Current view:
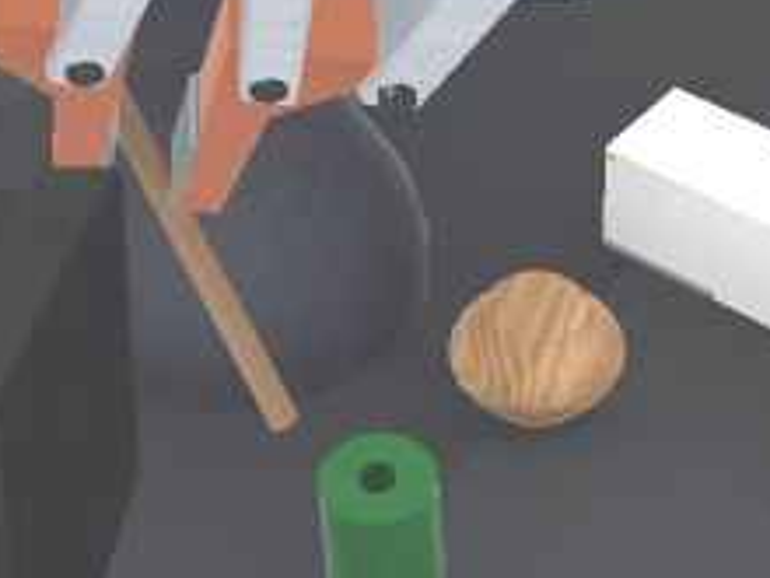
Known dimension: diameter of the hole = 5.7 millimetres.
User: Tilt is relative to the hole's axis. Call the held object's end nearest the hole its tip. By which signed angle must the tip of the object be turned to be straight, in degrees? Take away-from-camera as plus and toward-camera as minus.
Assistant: +20°
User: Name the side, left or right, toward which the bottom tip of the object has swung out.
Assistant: right
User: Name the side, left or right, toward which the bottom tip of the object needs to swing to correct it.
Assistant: left
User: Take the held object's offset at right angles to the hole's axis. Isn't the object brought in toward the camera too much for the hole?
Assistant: No
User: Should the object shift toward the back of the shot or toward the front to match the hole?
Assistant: Toward the front
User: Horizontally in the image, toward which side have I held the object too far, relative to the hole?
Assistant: The left.
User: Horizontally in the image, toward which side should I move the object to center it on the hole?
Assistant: The right.
